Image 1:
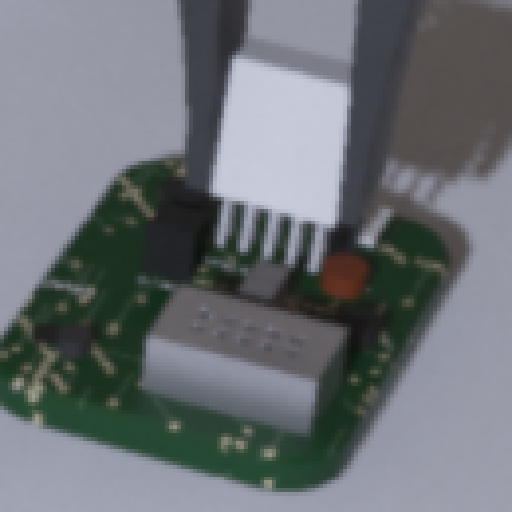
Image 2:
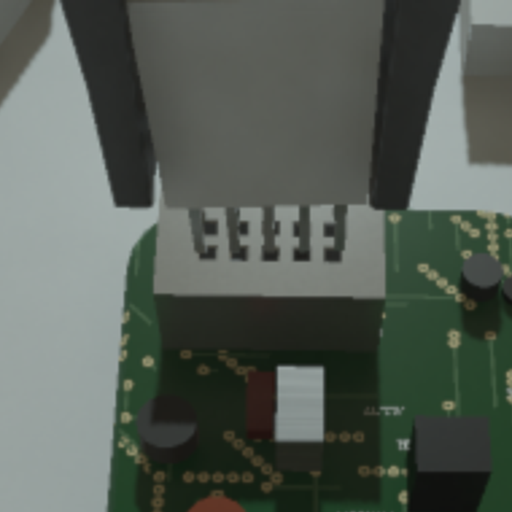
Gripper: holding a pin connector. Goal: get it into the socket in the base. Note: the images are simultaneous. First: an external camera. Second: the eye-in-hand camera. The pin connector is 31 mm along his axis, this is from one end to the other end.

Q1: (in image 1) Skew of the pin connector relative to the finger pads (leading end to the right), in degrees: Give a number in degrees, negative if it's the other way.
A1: -2
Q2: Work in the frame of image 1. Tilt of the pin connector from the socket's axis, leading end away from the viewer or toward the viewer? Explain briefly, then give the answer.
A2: If it were straight, the pin connector would be seen about 57° from end-on
It's seen about 62° from end-on
Its back end leans 62 - 57 = 5° away from the viewer, so its leading end points toward the viewer
Answer: toward
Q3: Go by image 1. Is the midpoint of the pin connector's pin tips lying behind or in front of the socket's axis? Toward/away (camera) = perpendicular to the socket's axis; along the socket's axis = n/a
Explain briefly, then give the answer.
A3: Image 1: leading end at (270, 251), socket at (248, 332)
Image 2: leading end at (269, 232), socket at (270, 241)
Let g be the gap along the axis, d the offset away from image 1's camera, and s the offset to the right in image 1
s ≈ 1.7 mm
In image 1 it looks 12.0 mm out along the axis: 0.83 g + 0.55 d = 12.0
In image 2 it looks 0.8 mm out along the axis: 0.67 g - 0.72 d - 0.16 s = 0.8
Solving: g = 9.6 mm, d = 7.4 mm
Answer: behind
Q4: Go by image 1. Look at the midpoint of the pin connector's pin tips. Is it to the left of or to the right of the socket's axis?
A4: right
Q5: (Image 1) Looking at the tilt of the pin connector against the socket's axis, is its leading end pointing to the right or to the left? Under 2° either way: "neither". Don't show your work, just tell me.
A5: left
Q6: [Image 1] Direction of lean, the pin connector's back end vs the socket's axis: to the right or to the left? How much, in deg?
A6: right, 3°
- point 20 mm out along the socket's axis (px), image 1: (262, 216)
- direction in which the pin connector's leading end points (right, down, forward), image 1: [-0.09, 0.87, 0.48]
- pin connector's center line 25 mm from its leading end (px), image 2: (258, 21)
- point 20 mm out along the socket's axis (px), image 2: (268, 87)
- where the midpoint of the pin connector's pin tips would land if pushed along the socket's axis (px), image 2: (270, 296)
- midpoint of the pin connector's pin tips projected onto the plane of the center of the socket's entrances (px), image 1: (263, 306)
